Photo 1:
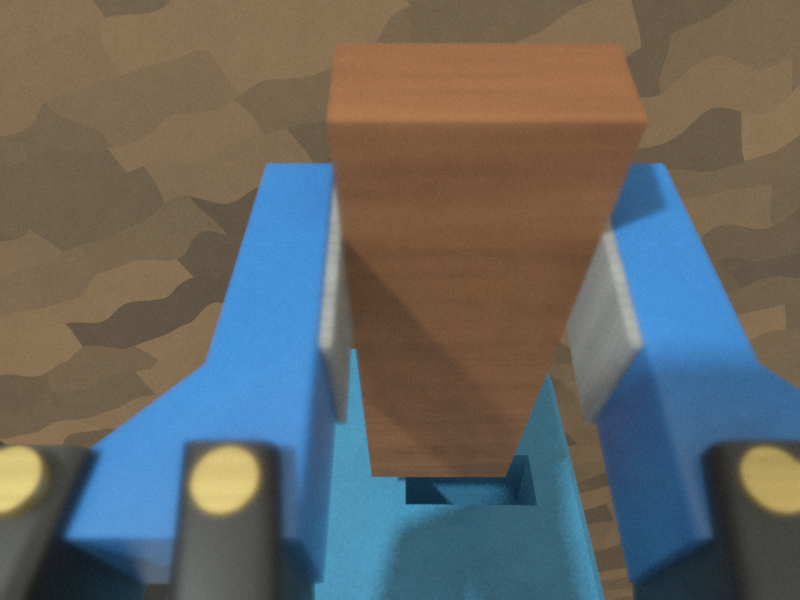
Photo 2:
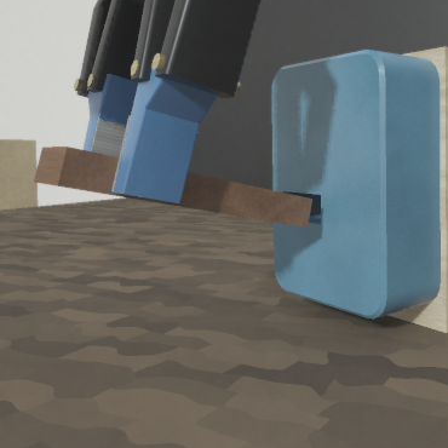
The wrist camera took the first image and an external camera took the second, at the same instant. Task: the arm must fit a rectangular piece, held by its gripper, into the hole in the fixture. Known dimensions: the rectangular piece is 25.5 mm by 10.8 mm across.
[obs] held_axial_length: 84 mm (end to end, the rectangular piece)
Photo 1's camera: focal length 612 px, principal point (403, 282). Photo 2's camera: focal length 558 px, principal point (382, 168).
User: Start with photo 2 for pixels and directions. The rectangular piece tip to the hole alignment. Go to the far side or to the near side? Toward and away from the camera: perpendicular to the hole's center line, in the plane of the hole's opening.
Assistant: far side

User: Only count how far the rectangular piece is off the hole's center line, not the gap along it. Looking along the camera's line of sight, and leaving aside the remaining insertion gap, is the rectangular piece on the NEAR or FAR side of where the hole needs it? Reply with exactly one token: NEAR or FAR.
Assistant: NEAR

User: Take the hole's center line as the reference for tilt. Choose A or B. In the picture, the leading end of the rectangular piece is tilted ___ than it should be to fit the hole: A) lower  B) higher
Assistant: A

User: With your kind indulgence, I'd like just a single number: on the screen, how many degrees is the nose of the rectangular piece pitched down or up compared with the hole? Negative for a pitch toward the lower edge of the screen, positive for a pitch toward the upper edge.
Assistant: -13°

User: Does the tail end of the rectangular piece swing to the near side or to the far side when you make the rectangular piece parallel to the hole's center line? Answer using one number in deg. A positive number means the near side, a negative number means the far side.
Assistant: -3

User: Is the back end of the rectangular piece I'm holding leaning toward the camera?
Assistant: Yes.

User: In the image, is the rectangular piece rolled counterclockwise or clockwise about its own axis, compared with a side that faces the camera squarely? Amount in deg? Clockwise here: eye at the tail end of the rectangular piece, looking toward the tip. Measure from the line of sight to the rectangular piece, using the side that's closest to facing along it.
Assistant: counterclockwise, 2°

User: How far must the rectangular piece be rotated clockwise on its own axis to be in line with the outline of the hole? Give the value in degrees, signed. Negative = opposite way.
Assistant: 0

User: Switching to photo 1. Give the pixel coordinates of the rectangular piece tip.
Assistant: (437, 449)

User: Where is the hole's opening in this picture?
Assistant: (469, 478)

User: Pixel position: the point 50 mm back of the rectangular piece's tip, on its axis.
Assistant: (454, 307)

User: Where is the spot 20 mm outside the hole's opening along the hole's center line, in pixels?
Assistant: (478, 419)

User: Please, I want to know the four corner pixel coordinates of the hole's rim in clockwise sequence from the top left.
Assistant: (405, 454), (528, 455), (537, 505), (405, 504)

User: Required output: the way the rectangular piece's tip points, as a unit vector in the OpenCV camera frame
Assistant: [0.00, 0.59, 0.81]

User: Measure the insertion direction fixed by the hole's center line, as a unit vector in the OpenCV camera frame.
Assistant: [-0.02, 0.76, 0.65]

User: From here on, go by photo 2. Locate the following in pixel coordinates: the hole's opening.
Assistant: (301, 207)

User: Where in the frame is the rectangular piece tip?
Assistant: (290, 210)

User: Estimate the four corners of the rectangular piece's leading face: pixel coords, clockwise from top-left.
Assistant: (274, 195), (312, 198), (307, 227), (269, 221)

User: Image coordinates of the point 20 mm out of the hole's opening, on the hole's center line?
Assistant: (258, 211)

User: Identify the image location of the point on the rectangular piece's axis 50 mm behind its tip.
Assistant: (166, 187)

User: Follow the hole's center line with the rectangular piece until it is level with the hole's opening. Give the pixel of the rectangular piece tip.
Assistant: (311, 208)

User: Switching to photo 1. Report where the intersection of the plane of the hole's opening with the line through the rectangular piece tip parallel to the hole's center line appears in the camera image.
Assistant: (435, 478)

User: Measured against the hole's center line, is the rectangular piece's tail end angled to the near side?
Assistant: yes

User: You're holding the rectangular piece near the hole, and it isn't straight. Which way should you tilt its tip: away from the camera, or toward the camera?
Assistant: toward

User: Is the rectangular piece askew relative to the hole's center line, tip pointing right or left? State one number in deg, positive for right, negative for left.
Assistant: -1

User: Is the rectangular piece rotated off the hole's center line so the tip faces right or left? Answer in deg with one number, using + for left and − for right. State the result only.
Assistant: 1
